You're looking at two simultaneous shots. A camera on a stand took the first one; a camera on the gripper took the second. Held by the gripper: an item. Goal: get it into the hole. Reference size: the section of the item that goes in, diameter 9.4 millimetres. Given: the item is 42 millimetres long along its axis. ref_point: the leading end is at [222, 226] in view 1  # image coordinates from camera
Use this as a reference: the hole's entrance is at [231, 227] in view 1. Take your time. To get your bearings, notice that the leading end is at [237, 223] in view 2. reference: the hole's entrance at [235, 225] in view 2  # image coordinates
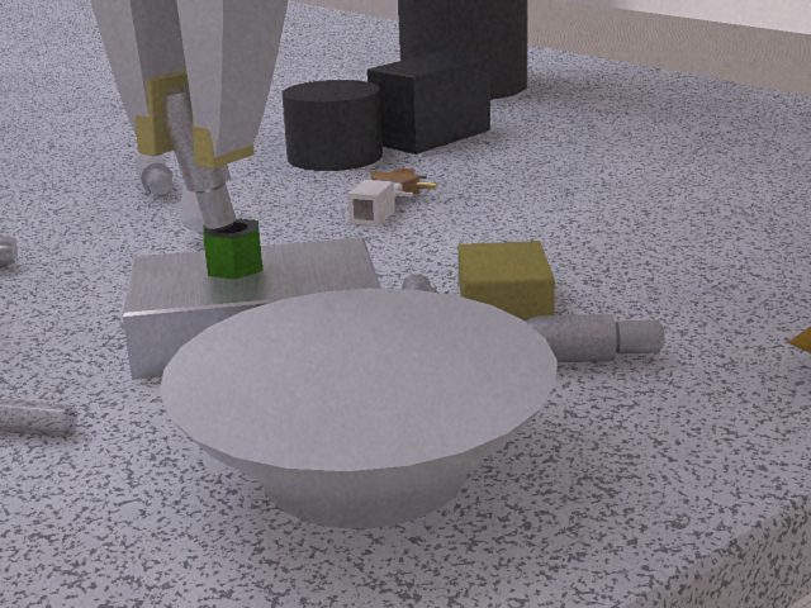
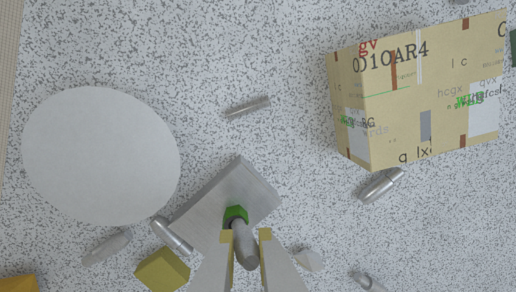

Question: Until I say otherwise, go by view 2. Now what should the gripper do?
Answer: Swing the item's rear end 8.1° to the left and 7.0° further from the camera, pivoting on its leading end. Move the item 1.7 mm to the left and 1.9 mm further from the camera. Then guide it straight in.
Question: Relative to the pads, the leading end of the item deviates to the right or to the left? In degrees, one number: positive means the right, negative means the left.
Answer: -11.0
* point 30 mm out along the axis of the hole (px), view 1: [220, 129]
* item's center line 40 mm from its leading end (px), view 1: [181, 97]
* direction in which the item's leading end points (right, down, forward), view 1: [0.22, 0.88, 0.41]
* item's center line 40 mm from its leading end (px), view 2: [250, 260]
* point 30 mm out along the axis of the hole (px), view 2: [236, 258]
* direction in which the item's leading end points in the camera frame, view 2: [-0.25, -0.13, 0.96]
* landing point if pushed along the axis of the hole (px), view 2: [237, 223]
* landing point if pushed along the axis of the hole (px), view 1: [222, 228]
